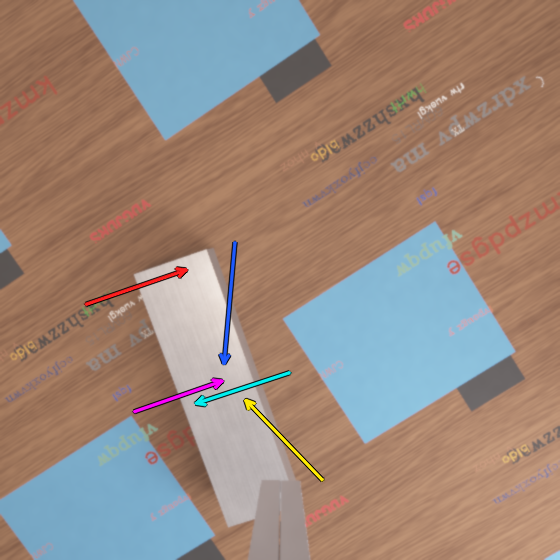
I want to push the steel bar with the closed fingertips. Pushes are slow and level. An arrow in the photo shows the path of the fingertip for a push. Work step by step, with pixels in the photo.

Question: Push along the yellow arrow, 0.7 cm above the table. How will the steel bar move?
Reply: Center of mass: [220, 385]
Path: [322, 479] to [245, 400]
Looking along the push, its line passes 0.3 cm right of the center of mass.
The fingertip meets that side 66° from head-on, so it slides along it, and the force ends up left of the center of mass.
That turns it clockwise.
Answer: It slides, and turns clockwise by about 15° (seen from above).
